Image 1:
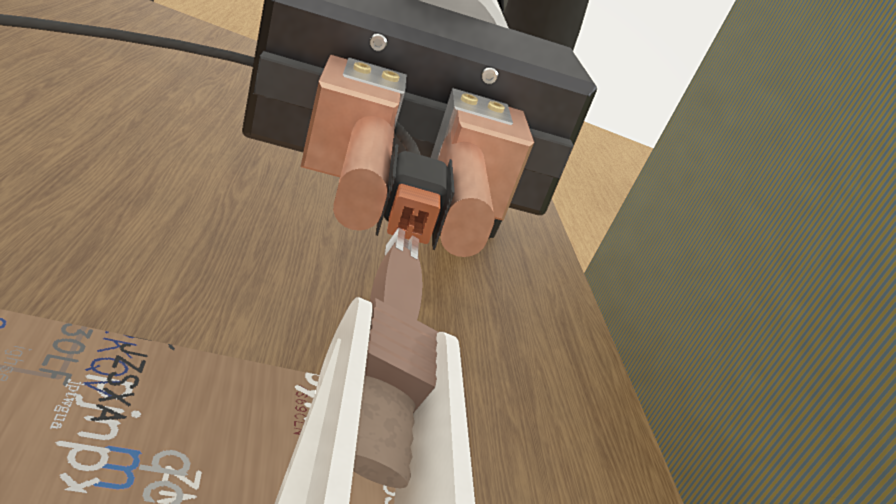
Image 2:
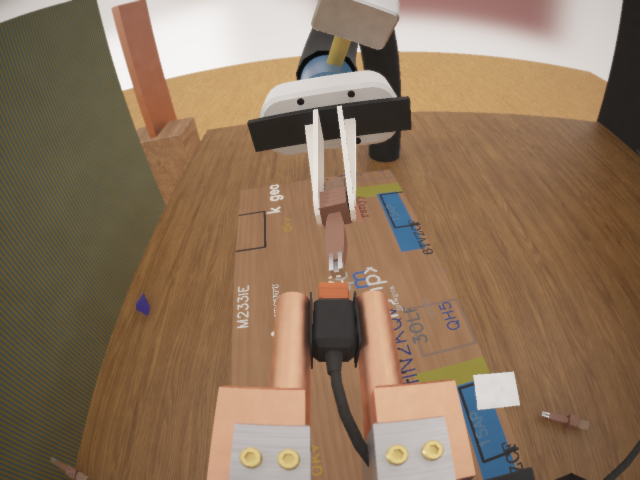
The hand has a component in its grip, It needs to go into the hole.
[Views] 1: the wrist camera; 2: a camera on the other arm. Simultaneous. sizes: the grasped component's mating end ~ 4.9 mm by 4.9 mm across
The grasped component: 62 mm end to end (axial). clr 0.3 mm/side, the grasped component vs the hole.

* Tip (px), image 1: (402, 241)
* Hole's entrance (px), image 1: (413, 220)
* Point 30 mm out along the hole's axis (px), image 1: (404, 296)
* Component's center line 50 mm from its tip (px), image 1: (382, 407)
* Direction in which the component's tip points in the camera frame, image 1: [0.00, -0.49, 0.87]
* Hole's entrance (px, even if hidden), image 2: (333, 292)
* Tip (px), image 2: (337, 273)
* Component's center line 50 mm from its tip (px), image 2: (334, 194)
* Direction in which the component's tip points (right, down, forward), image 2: [-0.01, 0.66, -0.75]
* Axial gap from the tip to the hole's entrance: 9 mm
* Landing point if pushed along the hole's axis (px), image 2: (337, 293)
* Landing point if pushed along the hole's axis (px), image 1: (405, 221)

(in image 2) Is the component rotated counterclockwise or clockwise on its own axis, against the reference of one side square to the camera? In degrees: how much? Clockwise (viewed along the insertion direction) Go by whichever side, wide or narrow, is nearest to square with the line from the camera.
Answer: Clockwise, 13.1°

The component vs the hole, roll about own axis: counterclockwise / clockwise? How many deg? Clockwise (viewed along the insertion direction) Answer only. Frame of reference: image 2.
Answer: Clockwise, 16.6°

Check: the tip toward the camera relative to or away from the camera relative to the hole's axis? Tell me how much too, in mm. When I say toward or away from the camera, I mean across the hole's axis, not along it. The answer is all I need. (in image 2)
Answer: Away, 1 mm

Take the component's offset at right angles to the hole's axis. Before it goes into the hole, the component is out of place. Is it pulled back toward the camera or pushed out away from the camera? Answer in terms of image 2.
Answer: Pushed out

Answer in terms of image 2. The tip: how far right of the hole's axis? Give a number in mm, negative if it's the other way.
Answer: 2
